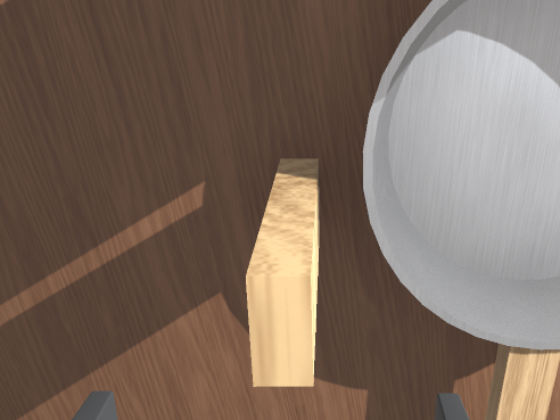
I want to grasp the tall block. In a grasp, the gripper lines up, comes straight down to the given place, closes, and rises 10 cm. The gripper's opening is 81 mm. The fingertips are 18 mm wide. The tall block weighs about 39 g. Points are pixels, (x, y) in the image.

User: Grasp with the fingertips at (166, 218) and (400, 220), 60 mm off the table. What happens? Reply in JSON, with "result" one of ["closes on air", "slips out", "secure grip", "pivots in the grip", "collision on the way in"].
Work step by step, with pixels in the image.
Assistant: Way in: clear.
The fingers overlap it by 58 mm from their tips.
Width at the pads: 17 mm
Once gripped, the pads press on it head-on.
Weight: about 39 g
Center of mass: (293, 246), 12 mm horizontally from the middle of where it's gripped
The pads can hold that.
Answer: {"result": "secure grip"}
